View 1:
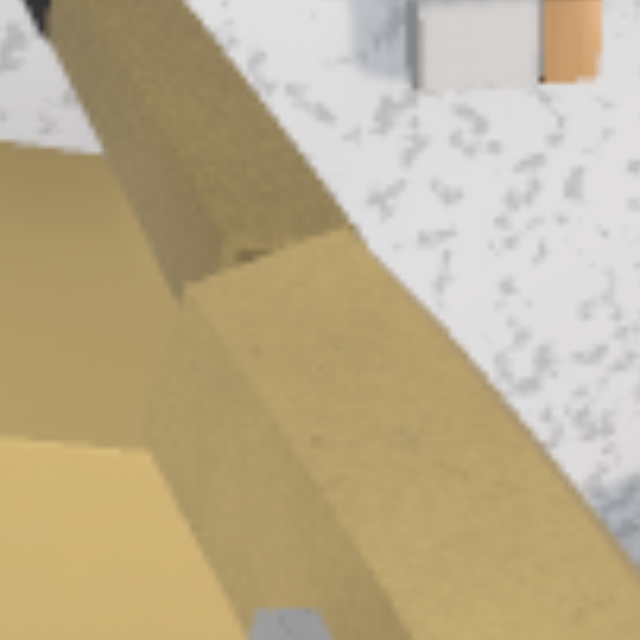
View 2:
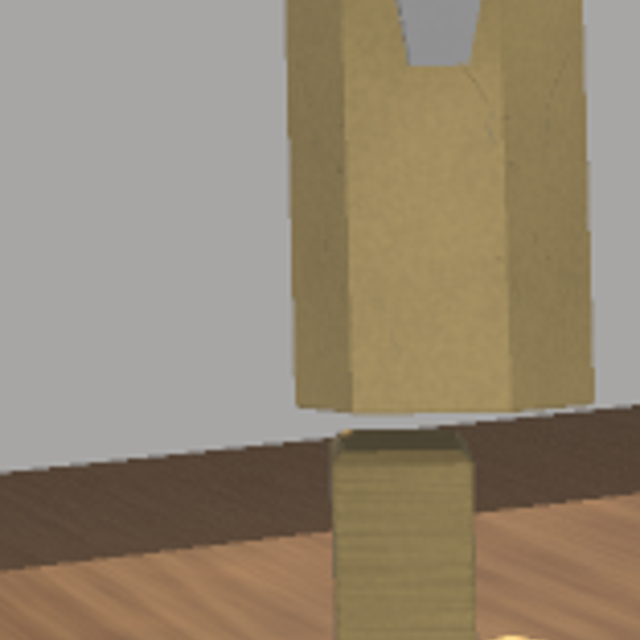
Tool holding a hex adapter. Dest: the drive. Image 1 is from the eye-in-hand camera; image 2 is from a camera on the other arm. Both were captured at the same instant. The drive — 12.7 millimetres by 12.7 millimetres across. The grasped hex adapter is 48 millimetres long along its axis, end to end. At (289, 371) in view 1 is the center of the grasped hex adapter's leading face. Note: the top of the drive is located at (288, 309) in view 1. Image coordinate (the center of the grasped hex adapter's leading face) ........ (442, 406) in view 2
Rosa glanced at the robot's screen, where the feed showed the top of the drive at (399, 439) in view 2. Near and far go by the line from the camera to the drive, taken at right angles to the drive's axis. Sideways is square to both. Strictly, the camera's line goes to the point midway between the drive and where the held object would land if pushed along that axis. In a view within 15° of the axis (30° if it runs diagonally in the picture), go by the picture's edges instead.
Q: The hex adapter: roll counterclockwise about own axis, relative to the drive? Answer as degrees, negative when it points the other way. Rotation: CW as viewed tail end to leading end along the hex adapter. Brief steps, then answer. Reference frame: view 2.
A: Across its leading end, its midline runs from (304, 407) to (585, 405)
Matched to the drive, that would run from (302, 408) to (584, 404)
So it's rolled about 8° clockwise
=> -8
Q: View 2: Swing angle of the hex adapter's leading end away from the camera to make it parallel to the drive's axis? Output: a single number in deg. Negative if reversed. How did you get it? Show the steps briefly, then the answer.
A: If it were straight, the hex adapter would be seen about 80° from end-on
It's seen about 87° from end-on
Its tail end leans 87 - 80 = 7° farther from the camera, so its leading end points closer to the camera
=> +7
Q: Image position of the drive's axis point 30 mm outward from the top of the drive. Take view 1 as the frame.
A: (414, 545)
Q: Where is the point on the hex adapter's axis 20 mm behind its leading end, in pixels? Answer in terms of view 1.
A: (395, 525)
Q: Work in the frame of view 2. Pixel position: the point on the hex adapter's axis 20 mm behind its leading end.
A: (436, 189)
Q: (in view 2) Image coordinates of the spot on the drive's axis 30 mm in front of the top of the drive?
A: (391, 115)
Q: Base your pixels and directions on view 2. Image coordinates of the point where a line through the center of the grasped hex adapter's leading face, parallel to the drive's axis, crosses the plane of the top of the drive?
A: (443, 439)
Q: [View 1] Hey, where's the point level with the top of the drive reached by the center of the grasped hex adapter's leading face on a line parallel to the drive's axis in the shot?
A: (279, 351)
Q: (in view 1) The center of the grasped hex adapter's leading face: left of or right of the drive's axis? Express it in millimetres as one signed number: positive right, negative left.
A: -2.4
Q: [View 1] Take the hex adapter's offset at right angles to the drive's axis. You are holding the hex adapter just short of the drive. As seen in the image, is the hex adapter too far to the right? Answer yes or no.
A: No
